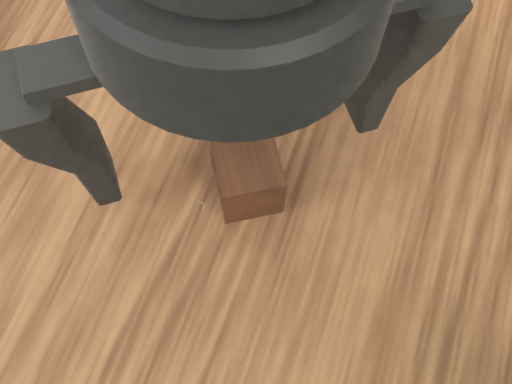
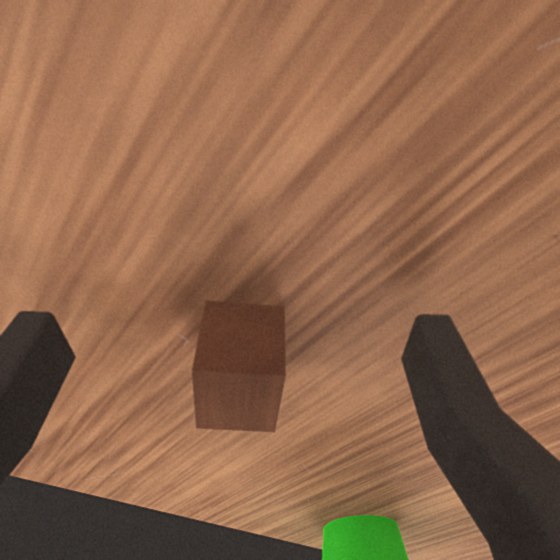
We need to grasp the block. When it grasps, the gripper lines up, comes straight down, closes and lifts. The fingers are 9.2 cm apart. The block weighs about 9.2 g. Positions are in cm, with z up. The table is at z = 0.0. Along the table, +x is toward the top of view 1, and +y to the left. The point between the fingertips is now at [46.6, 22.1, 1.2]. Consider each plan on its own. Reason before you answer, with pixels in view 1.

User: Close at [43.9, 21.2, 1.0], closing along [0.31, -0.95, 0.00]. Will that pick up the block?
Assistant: Open fingertips: [134, 248] and [375, 178]
Their height above the table: 1.0 cm
Way in: clear.
The fingers overlap it by 1.4 cm from their tips.
Width at the pads: 2.2 cm
Once gripped, the pads press on it head-on.
Weight: about 9.2 g
Center of mass: [246, 171], 1.2 cm horizontally from the middle of where it's gripped
The pads can hold that.
Answer: Yes

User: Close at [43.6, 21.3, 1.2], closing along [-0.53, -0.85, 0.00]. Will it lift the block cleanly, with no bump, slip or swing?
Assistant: Open fingertips: [152, 156] and [369, 284]
Their height above the table: 1.2 cm
Way in: clear.
The fingers overlap it by 1.2 cm from their tips.
They meet a corner or a slope.
That's too steep for friction to hold.
Answer: No.

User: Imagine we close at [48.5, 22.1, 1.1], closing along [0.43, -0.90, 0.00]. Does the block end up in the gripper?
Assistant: Open fingertips: [126, 145] and [338, 62]
Their height above the table: 1.1 cm
Way in: clear.
Between the pads: nothing. They close 0.4 cm to the side of it.
Answer: No

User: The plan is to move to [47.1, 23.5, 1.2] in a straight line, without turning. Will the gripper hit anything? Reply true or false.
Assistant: Path of the gripper's tip: [236, 144] to [199, 131]
Height above the table: 1.2 cm to 1.2 cm
Nothing is in the way.
Answer: false

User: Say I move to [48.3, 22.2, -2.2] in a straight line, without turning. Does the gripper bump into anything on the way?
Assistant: Path of the gripper's tip: [236, 144] to [234, 148]
Height above the table: 1.2 cm to -2.2 cm
After 1.4 cm, a finger hits the table at [334, 98].
Answer: Yes.

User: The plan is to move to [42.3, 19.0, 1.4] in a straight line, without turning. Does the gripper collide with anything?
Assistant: Path of the gripper's tip: [236, 144] to [323, 250]
Height above the table: 1.2 cm to 1.4 cm
Nothing is in the way.
Answer: No
